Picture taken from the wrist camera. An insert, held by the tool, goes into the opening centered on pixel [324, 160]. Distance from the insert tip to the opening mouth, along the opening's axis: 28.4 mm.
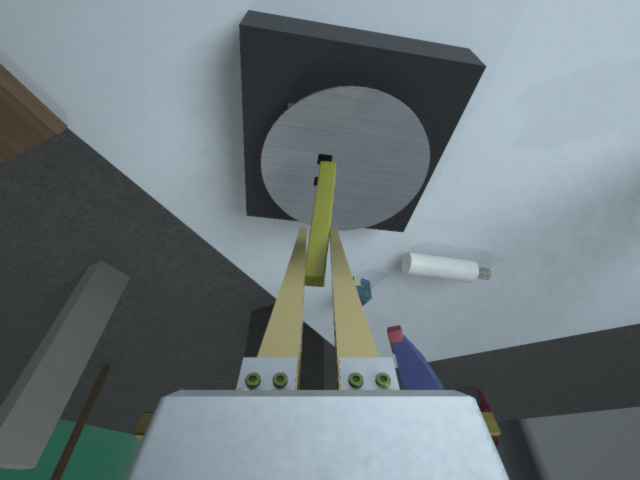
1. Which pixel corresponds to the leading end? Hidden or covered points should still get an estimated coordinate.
(328, 167)
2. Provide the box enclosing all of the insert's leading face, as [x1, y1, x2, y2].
[321, 161, 335, 173]
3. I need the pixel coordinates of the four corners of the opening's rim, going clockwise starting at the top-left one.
(318, 153), (332, 155), (330, 167), (316, 165)
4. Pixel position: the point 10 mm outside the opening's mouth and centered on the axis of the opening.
(324, 168)
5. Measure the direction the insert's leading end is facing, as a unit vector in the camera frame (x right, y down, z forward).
[0.10, -0.80, 0.59]
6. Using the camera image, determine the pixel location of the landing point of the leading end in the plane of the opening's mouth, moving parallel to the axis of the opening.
(327, 144)
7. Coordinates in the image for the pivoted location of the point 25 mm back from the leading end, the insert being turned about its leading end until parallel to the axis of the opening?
(328, 192)
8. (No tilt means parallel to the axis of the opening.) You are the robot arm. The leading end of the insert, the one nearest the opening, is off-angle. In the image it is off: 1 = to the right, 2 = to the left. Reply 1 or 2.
1
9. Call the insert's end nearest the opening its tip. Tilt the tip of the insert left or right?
Left
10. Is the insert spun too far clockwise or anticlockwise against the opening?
anticlockwise
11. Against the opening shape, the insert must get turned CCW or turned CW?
CW
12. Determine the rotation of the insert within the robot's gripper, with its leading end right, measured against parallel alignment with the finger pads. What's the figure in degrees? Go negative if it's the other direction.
6
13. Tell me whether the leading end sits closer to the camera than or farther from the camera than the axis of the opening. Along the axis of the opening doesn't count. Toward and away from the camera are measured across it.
closer
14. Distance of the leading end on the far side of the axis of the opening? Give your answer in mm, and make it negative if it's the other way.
-13.6
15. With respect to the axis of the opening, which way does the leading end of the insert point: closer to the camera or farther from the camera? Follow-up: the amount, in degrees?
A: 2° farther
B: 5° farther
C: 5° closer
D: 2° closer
C
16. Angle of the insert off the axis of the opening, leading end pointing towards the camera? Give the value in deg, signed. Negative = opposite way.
5
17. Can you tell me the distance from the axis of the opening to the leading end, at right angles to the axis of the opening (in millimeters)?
13.8
